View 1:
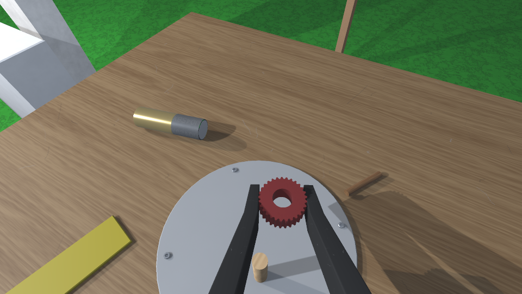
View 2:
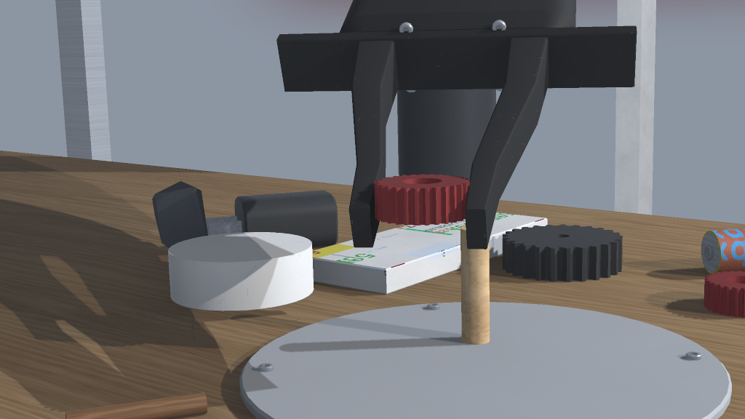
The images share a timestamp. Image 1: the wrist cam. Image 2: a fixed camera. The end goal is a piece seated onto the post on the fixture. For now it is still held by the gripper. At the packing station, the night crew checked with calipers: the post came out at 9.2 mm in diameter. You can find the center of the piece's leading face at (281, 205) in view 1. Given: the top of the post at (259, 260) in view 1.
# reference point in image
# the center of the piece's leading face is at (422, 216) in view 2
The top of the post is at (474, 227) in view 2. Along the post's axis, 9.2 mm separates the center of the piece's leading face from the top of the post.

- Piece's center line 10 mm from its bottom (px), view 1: (282, 198)
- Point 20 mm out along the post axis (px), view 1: (259, 250)
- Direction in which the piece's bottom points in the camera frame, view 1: [0.01, 0.61, 0.79]
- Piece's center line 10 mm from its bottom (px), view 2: (421, 182)
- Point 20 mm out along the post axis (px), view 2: (474, 166)
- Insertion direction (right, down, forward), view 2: [0.03, 0.98, 0.18]
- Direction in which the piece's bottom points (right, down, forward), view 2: [0.03, 0.98, 0.18]
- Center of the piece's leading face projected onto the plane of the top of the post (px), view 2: (423, 246)
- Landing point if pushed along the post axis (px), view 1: (281, 212)
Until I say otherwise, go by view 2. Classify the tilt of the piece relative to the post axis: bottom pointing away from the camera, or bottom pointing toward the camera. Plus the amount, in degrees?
0°
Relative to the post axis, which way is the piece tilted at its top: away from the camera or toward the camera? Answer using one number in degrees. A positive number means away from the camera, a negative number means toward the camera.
0
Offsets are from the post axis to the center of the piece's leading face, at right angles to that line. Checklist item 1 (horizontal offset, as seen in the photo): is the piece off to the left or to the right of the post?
Left
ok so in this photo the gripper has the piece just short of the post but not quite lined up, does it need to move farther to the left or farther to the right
farther to the right
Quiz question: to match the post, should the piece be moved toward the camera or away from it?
Away from it
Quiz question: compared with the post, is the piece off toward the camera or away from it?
Toward it
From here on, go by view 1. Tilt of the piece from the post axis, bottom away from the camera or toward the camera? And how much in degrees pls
0°
